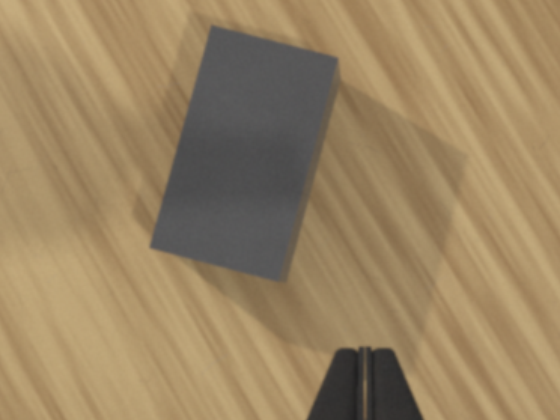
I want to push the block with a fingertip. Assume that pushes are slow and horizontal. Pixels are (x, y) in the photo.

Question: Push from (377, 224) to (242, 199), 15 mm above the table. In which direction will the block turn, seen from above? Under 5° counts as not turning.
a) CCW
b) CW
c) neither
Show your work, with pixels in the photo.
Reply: In the photo, it goes mostly left.
The center of mass is at (250, 158).
The push's line passes below the center of mass.
Pushing left, below the center of mass, turns it clockwise.
Answer: b
